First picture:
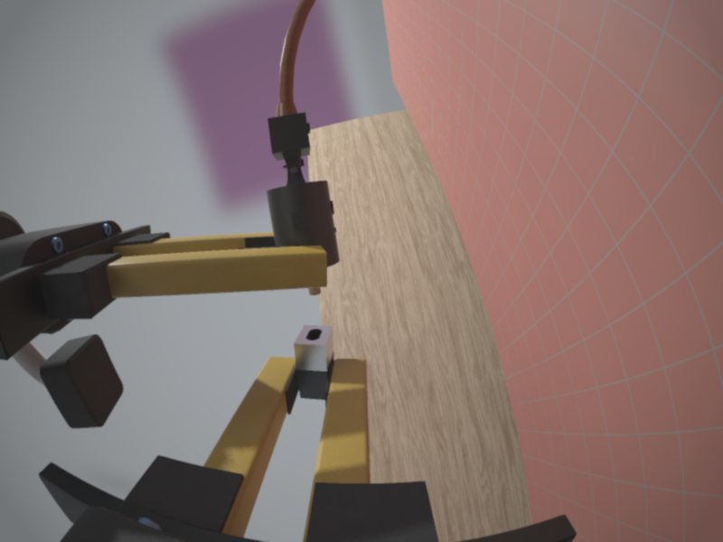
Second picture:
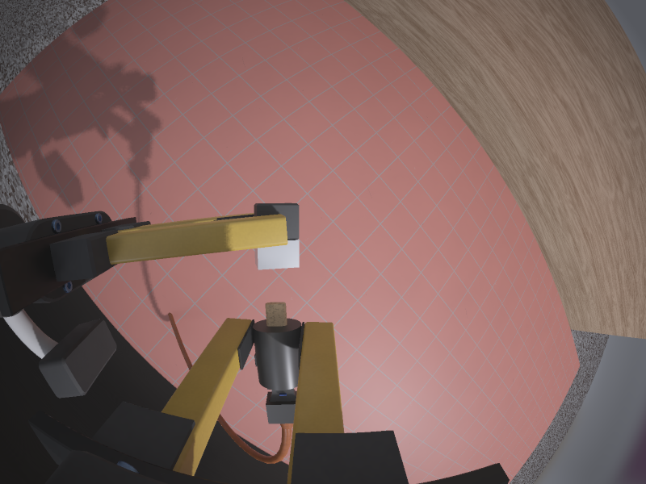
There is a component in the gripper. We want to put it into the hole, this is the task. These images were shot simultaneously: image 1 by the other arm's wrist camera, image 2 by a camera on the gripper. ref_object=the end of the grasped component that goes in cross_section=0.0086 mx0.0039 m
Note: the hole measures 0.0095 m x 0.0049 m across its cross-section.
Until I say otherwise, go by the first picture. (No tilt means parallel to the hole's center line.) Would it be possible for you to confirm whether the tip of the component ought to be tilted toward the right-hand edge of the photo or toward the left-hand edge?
It ought to be tilted toward the left-hand edge.
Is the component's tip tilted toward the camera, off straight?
Yes.
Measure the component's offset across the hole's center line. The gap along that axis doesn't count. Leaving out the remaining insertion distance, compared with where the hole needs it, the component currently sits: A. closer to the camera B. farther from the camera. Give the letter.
A
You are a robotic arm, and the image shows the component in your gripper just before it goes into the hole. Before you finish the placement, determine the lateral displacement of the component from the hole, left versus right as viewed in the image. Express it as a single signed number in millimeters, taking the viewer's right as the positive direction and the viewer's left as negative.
+1.3 mm
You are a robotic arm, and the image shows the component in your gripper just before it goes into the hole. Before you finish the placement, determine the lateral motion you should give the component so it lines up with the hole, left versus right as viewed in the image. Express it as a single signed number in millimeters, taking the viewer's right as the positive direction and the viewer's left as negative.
-1.3 mm
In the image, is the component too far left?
No
